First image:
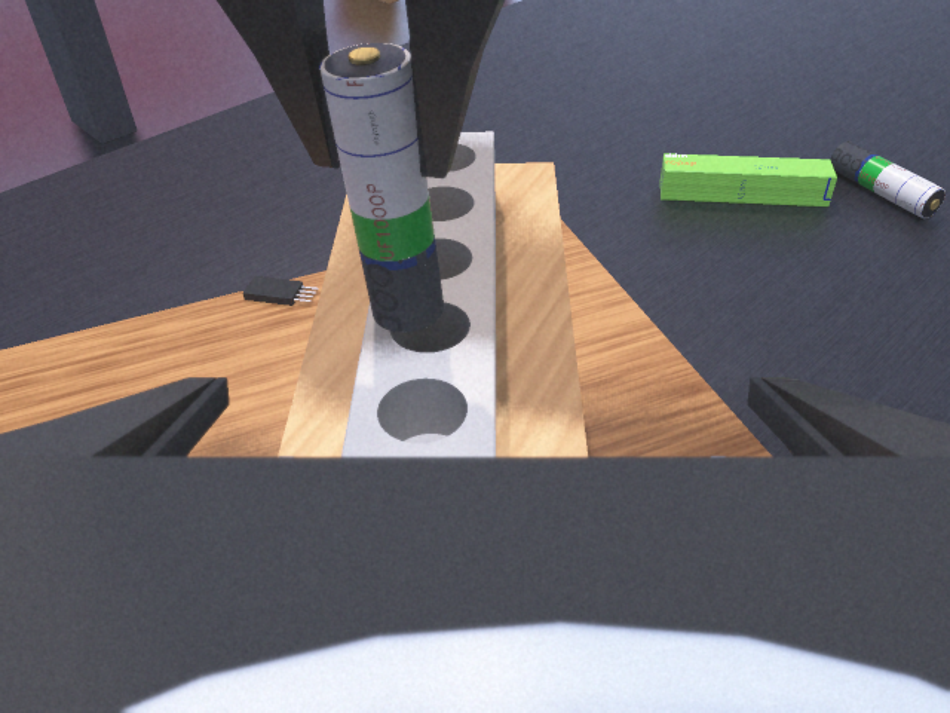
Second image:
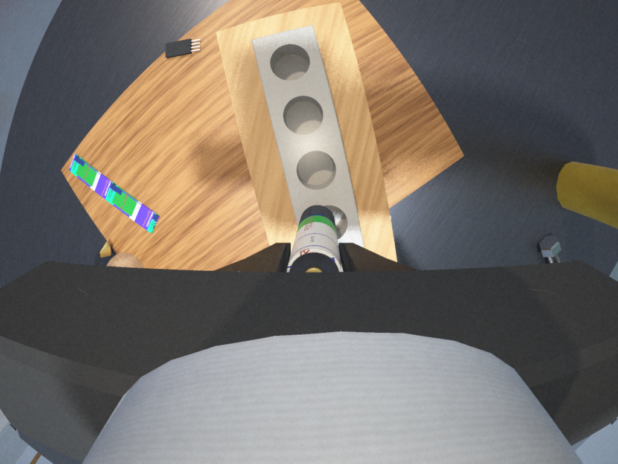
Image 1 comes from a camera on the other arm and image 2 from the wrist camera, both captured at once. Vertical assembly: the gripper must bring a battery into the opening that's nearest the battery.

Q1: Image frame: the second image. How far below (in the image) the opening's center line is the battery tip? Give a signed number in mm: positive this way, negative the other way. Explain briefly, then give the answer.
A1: Tip at (317, 221), opening at (328, 223)
Gap along the axis ≈ 2.7 mm
Pushed straight in, it lands at (317, 220)
Its miss has a component of 3.5 px up in the image
Scale that way ≈ 1.81 px/mm
Offset = 3.5 / 1.81 = 1.9 mm
Answer: -1.9

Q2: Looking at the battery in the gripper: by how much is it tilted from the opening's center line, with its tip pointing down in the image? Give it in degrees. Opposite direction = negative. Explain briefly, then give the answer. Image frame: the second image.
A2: Tip at (317, 221)
50 mm back along its center line: (315, 258)
If it were straight, that would be at (321, 255)
The difference has a component of 2.8 px down in the image
At about 2.53 px/mm, that's 2.8 / 2.53 = 1.1 mm
Its back end leans asin(1.1 / 50) = 1° that way, so its tip points up in the image
Answer: -1

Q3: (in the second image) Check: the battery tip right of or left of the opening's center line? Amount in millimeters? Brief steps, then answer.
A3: Tip at (317, 221), opening at (328, 223)
Gap along the axis ≈ 2.7 mm
Pushed straight in, it lands at (317, 220)
Its miss has a component of 11.4 px left
Scale that way ≈ 1.86 px/mm
Offset = 11.4 / 1.86 = 6.1 mm
Answer: left, 6.1 mm

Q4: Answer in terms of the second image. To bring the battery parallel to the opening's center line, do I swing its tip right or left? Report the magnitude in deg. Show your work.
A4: Tip at (317, 221)
50 mm back along its center line: (315, 258)
If it were straight, that would be at (321, 255)
The difference has a component of 5.9 px left
At about 2.7 px/mm, that's 5.9 / 2.7 = 2.2 mm
Its back end leans asin(2.2 / 50) = 3° that way, so its tip points right
Answer: left, 3°
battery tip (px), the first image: (408, 309)
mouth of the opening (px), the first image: (430, 325)
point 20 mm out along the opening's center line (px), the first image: (424, 261)
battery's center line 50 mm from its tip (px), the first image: (376, 128)
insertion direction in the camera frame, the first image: [0.03, 0.75, 0.66]
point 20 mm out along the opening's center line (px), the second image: (331, 234)
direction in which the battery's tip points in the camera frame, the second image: [0.04, -0.30, 0.95]
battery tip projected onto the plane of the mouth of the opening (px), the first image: (409, 318)

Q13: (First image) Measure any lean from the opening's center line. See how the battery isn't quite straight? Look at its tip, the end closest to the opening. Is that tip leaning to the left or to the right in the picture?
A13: Right
